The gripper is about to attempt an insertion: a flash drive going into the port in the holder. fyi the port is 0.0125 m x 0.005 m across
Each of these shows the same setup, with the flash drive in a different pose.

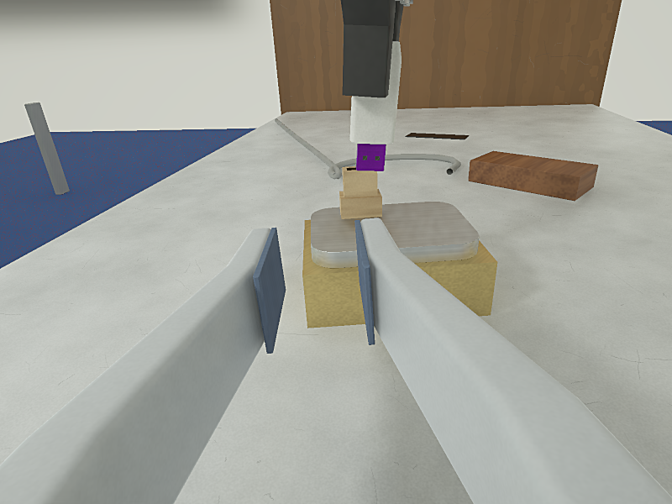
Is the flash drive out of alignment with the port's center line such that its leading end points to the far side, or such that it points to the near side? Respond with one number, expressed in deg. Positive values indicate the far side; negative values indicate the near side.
1.3

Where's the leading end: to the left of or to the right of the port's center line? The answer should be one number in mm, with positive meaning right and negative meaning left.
4.8

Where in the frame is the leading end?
(369,169)

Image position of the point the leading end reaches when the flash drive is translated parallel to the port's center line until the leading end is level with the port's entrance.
(369,181)

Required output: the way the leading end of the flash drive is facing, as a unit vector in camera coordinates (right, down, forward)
[-0.03, 0.88, 0.47]

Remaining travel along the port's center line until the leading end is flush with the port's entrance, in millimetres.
5.5 mm

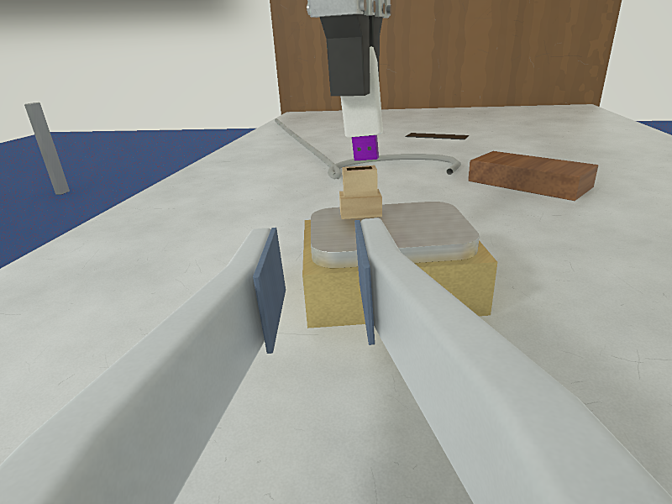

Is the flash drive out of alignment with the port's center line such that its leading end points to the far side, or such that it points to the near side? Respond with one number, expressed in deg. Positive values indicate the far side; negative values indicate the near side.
-4.3

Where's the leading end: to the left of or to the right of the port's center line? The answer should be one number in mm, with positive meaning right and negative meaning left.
3.7

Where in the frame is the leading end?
(366,159)

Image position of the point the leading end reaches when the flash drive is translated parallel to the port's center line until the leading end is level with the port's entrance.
(366,164)

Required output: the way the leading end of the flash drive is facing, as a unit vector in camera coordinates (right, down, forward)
[0.13, 0.92, 0.37]

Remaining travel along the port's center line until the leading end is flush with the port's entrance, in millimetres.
2.6 mm

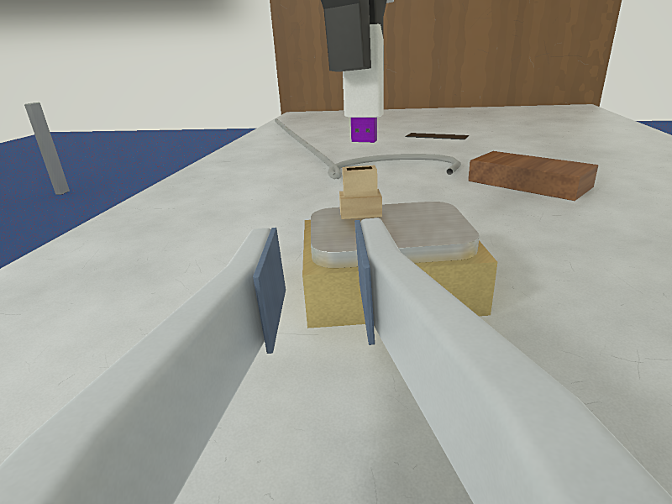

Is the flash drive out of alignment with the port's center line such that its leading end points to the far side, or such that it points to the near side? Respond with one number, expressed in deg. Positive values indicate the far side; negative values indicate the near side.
0.0

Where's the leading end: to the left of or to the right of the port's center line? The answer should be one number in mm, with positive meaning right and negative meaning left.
2.7

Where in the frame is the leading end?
(364,141)

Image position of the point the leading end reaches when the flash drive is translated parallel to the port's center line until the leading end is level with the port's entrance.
(364,165)

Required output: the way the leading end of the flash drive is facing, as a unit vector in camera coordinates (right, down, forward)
[0.05, 0.89, 0.44]

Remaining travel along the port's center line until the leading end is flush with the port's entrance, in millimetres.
11.8 mm

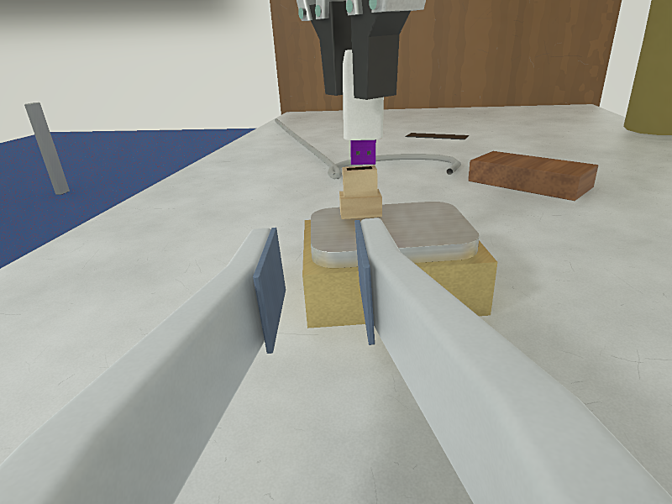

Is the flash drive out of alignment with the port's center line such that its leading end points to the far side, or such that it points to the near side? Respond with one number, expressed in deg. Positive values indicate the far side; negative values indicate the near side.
-2.0

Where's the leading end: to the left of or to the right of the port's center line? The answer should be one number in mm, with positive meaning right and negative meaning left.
1.8

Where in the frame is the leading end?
(363,163)

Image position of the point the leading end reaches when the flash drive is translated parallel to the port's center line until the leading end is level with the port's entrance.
(363,168)

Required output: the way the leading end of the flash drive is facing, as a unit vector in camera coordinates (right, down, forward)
[0.02, 0.91, 0.41]

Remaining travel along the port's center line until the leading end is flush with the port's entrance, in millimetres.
2.2 mm
